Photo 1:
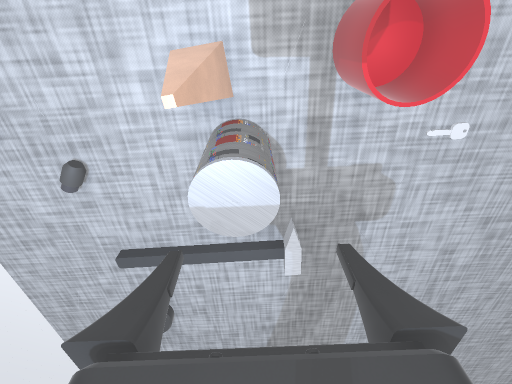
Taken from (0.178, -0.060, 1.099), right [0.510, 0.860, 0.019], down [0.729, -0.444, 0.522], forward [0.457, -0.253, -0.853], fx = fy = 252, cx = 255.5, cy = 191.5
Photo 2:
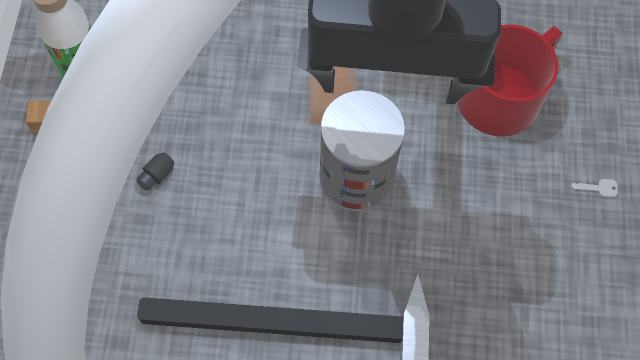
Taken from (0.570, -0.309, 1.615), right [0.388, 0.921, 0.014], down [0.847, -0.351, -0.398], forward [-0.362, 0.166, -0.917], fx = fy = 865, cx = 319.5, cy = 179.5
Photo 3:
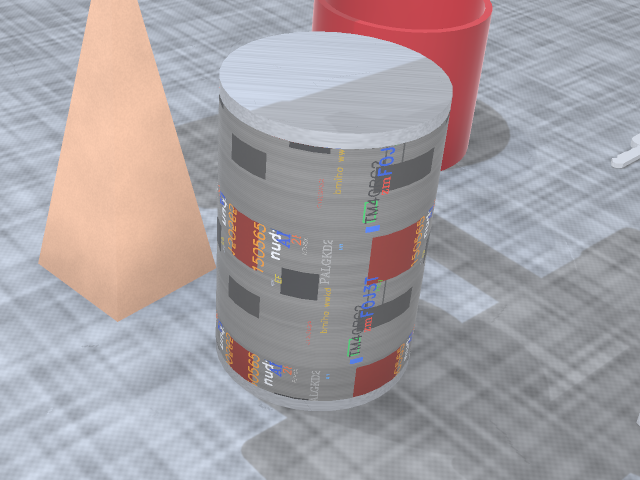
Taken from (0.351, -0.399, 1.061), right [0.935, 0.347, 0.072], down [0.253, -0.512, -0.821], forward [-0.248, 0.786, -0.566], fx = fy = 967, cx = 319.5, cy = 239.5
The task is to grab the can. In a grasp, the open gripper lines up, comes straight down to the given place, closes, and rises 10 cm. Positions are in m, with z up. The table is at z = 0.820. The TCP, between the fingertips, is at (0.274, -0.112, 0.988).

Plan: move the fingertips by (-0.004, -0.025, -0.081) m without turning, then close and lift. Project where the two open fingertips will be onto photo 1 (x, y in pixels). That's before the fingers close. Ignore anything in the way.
(178, 195) and (282, 191)

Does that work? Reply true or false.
true

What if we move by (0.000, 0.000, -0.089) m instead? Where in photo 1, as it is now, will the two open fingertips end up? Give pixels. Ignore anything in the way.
(205, 182) and (308, 177)

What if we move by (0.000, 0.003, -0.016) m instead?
(191, 234) and (333, 228)
